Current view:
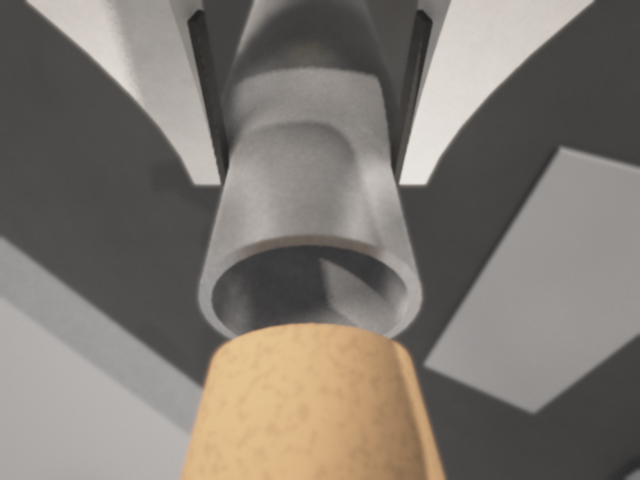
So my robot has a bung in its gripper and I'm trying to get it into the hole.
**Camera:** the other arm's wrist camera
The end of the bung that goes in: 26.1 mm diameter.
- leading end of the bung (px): (311, 372)
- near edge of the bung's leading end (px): (311, 323)
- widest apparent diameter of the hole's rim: 197 px
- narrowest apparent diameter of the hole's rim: 108 px
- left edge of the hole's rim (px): (213, 309)
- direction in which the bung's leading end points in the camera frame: [0.00, -0.75, 0.67]
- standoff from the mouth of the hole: 9.0 mm
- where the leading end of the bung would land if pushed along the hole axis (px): (311, 309)
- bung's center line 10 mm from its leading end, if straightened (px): (311, 467)
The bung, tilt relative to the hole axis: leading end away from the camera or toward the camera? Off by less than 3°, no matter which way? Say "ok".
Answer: ok
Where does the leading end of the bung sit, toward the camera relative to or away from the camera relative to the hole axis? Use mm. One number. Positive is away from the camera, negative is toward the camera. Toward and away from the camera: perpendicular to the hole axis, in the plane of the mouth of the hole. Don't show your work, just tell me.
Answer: 0.0
